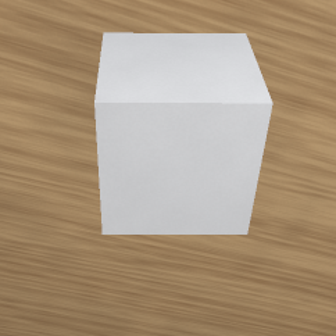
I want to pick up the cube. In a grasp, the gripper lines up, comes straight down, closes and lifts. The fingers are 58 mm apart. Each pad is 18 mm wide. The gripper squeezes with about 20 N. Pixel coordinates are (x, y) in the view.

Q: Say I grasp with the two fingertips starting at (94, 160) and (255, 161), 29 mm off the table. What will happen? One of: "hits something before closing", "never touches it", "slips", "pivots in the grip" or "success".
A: success
